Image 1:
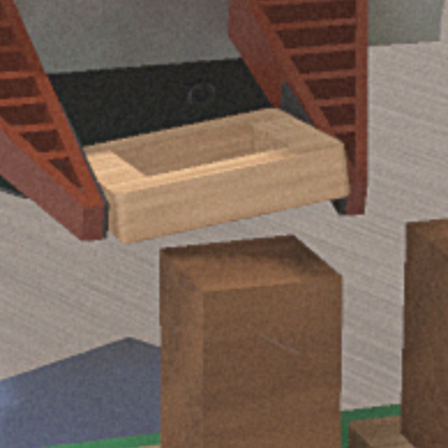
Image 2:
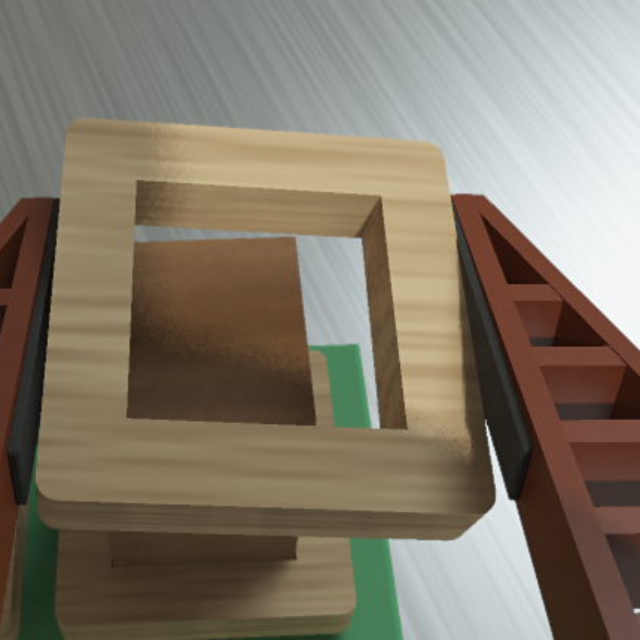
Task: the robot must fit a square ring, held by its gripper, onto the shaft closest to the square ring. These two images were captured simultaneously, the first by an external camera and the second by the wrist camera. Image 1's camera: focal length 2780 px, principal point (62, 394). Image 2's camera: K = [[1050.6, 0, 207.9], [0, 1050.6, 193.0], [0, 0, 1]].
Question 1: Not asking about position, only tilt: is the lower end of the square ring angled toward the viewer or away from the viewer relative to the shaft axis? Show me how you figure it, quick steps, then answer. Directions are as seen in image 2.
Lower end at (250, 337)
10 mm back along its center line: (268, 285)
If it were straight, that would be at (253, 275)
The difference has a component of 9.2 px toward the viewer
At about 9.82 px/mm, that's 9.2 / 9.82 = 0.9 mm
Its upper end leans asin(0.9 / 10) = 5° that way, so its lower end points away from the viewer
Answer: Away

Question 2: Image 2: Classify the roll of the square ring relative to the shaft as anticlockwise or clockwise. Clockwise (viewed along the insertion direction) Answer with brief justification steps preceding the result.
Across its lower end, its midline runs from (53, 327) to (441, 346)
Matched to the shaft, that would run from (52, 333) to (440, 341)
So it's rolled about 2° clockwise
Answer: Clockwise

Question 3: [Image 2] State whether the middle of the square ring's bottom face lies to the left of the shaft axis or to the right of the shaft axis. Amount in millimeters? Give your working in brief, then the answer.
Lower end at (250, 337), shaft at (197, 327)
Gap along the axis ≈ 8.9 mm
Pushed straight on, it lands at (248, 384)
Its miss has a component of 51.7 px to the right
Scale that way ≈ 9.95 px/mm
Offset = 51.7 / 9.95 = 5.2 mm
Answer: Right, 5.2 mm

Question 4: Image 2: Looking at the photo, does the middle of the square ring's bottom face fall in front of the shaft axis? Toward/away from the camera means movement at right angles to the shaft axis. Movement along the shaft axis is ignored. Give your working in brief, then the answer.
Image 2: lower end at (250, 337), shaft at (197, 327)
Image 1: lower end at (206, 197), shaft at (249, 262)
Let g be the gap along the axis, d the offset away from image 2's camera, and s the offset to the right in image 2
s ≈ 5.2 mm
In image 2 it looks -1.1 mm out along the axis: 0.53 g + 0.85 d - 0.04 s = -1.1
In image 1 it looks 10.0 mm out along the axis: 0.95 g - 0.3 d - 0.09 s = 10.0
Solving: g = 8.9 mm, d = -6.6 mm
Answer: Yes

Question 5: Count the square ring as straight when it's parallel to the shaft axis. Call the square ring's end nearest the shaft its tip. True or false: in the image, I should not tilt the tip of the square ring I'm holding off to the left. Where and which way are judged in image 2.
True
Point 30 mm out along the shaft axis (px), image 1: (250, 72)
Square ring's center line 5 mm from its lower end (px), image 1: (201, 166)
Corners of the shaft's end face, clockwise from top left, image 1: (159, 248), (293, 234), (343, 276), (203, 292)
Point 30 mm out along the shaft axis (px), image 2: (192, 128)
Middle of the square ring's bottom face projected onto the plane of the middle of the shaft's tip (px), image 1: (206, 252)

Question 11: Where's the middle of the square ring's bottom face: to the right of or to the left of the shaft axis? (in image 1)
Left

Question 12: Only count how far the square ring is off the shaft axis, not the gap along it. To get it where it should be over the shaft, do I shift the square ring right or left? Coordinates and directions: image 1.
right
